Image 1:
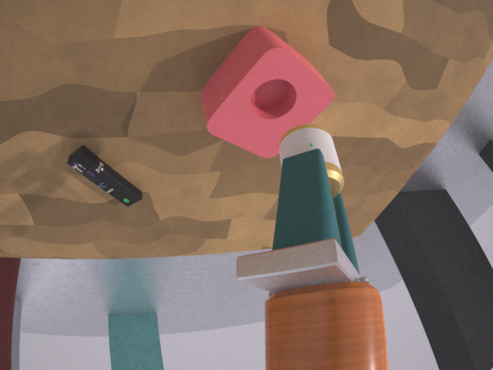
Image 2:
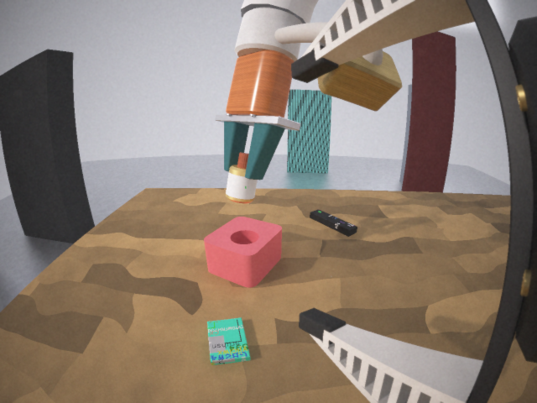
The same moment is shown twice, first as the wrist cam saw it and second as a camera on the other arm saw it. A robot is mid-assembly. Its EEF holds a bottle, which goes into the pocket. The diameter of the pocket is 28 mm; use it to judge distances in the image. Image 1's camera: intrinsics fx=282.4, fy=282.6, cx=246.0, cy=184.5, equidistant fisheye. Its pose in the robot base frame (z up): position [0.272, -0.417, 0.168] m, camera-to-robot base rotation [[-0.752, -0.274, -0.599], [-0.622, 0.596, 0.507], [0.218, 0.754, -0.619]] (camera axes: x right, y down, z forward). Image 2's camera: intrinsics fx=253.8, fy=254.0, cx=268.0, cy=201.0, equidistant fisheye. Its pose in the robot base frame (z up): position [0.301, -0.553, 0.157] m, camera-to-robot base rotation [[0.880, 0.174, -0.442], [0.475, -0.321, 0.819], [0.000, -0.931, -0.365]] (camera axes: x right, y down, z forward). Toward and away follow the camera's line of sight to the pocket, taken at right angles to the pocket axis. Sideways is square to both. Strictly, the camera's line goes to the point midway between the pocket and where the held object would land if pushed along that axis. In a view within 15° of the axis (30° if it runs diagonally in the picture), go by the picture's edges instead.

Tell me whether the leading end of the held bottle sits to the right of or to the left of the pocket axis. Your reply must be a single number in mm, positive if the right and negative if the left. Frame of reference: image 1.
4.0
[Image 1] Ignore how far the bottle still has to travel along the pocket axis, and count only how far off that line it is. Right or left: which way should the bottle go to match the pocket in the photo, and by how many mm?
Left, 4.0 mm
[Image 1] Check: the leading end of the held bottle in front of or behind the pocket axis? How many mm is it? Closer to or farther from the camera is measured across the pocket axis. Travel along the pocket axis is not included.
In front, 0.3 mm
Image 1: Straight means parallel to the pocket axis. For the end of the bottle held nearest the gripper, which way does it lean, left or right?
left
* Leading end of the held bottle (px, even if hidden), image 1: (304, 141)
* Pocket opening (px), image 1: (274, 100)
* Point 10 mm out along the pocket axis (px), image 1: (279, 109)
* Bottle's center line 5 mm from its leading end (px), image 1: (306, 148)
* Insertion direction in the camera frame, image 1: [-0.22, -0.75, 0.62]
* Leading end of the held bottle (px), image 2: (239, 199)
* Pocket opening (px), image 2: (244, 236)
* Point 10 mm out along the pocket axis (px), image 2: (244, 227)
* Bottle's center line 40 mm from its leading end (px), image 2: (246, 155)
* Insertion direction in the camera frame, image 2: [0.00, 0.93, 0.37]
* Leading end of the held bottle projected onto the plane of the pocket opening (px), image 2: (241, 238)
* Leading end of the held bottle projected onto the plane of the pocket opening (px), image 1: (279, 96)
